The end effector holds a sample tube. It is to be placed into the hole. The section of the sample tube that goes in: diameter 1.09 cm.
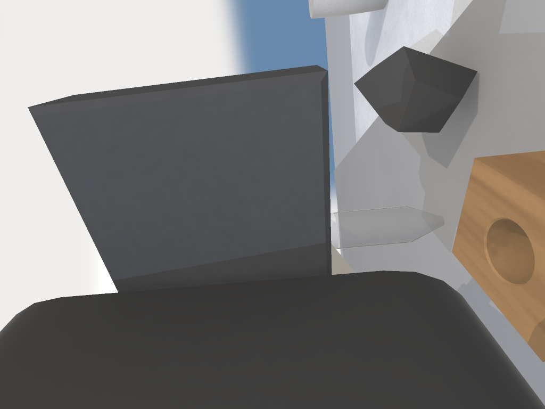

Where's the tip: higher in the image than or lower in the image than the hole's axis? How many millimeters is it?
higher, 8.7 mm
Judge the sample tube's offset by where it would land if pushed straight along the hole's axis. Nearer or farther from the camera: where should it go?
nearer
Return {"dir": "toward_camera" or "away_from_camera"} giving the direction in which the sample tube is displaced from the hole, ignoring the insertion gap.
{"dir": "away_from_camera"}
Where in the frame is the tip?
(441, 221)
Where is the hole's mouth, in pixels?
(506, 251)
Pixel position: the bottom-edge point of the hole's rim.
(513, 284)
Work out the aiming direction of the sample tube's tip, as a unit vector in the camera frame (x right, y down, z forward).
[0.99, -0.10, -0.06]
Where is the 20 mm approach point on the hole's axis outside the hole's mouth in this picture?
(411, 259)
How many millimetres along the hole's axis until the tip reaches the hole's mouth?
1.2 mm
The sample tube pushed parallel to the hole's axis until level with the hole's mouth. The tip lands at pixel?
(445, 220)
